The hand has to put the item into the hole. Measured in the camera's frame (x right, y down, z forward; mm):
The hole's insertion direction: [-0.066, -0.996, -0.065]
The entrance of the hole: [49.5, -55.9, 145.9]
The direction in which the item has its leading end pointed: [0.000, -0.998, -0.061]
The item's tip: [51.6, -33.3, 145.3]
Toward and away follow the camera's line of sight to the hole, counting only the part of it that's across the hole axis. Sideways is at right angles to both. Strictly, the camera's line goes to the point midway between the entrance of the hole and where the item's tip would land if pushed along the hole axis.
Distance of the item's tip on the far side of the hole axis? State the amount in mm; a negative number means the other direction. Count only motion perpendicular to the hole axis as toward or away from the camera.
-1.8

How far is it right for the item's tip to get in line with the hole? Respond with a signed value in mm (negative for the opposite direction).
-1.2

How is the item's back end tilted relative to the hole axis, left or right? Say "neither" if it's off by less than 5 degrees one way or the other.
neither

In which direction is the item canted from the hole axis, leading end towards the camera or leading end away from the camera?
away
